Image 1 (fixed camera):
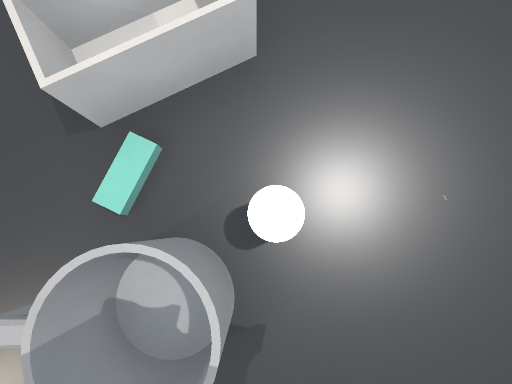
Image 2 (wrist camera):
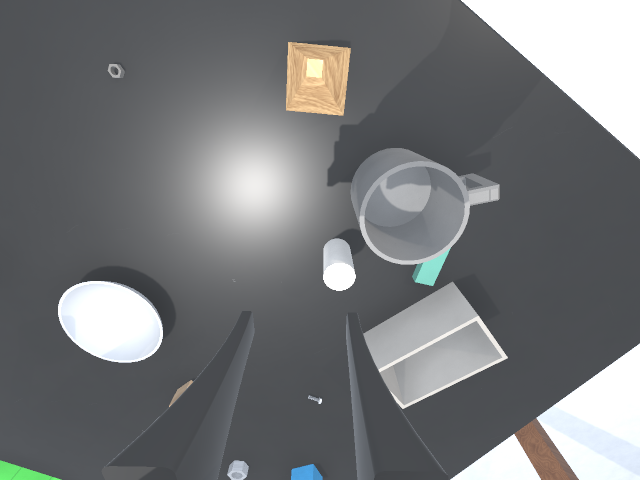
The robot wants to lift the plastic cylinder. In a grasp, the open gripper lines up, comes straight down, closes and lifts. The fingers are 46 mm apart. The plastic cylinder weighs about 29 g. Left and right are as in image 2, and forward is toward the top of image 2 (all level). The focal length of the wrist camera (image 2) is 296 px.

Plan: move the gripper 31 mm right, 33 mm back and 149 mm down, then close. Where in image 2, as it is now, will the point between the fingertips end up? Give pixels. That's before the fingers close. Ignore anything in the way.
[342, 251]

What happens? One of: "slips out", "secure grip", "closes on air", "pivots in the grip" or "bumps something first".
secure grip

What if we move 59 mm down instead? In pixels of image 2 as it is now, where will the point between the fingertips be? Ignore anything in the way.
[306, 265]

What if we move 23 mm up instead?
[296, 357]

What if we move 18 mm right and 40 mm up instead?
[341, 394]

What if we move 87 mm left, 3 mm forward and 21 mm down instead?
[147, 292]

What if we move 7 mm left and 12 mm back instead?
[286, 341]

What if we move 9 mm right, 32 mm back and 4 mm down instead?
[317, 364]

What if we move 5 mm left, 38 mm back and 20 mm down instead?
[295, 351]

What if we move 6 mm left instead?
[287, 322]
